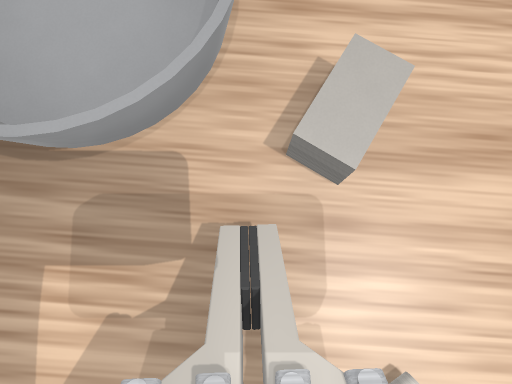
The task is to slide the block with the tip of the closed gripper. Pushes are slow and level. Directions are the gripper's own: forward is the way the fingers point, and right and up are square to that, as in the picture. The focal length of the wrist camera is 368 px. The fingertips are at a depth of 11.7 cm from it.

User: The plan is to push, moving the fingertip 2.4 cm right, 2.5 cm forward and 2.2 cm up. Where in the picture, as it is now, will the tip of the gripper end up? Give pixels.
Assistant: [318, 145]

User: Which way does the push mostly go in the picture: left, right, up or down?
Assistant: up

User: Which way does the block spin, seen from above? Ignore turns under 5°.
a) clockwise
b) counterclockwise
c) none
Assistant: c
